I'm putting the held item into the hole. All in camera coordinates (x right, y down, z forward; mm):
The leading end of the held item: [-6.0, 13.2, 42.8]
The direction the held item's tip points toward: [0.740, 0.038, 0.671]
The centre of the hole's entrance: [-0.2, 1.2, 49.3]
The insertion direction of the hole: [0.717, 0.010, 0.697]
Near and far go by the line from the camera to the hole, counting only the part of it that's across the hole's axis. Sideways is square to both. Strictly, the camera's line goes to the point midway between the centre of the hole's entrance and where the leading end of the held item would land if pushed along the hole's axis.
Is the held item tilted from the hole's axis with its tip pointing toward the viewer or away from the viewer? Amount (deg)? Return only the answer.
Toward, 2°
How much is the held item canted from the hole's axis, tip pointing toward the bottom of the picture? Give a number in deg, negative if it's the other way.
2
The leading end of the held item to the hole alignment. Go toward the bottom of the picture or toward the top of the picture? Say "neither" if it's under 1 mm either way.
Up
